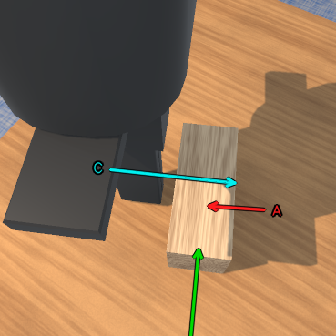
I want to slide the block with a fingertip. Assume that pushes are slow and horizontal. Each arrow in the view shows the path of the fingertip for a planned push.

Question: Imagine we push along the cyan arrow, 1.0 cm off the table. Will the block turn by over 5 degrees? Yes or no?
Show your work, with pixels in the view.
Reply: The push goes from [110, 169] to [234, 183].
In the view, it goes mostly right.
The center of mass is at [202, 197]. Projected to the push's height, it's at [201, 202].
The push's line passes above the center of mass.
Pushing right, above the center of mass, turns it clockwise.
Answer: Yes
